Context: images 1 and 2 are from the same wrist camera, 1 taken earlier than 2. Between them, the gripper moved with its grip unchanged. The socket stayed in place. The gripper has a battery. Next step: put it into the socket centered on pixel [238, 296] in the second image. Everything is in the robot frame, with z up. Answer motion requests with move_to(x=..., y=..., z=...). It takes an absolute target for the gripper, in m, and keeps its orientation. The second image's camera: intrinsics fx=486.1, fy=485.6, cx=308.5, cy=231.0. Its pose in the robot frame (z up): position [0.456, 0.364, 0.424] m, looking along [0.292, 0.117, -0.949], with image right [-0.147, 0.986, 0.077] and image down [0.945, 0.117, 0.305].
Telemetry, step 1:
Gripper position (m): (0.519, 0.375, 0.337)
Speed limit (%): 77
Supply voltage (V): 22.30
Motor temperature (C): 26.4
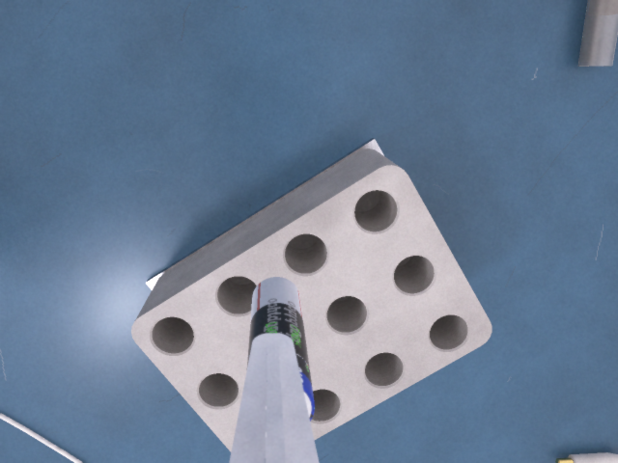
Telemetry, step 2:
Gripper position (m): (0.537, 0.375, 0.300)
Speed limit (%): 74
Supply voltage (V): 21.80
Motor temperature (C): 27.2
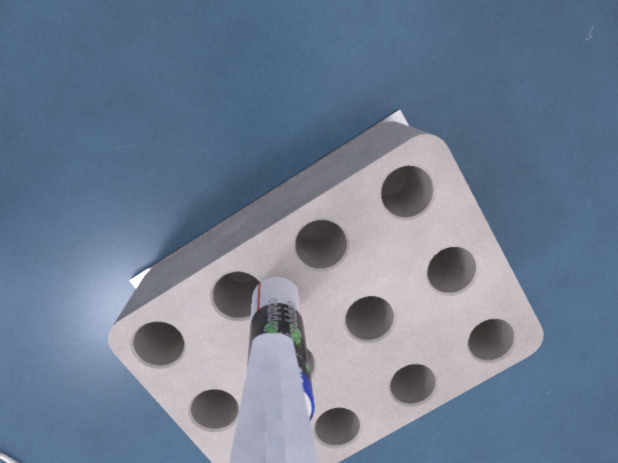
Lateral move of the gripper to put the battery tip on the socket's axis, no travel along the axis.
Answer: move_to(x=0.538, y=0.361, z=0.300)
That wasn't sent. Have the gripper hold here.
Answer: move_to(x=0.537, y=0.375, z=0.300)
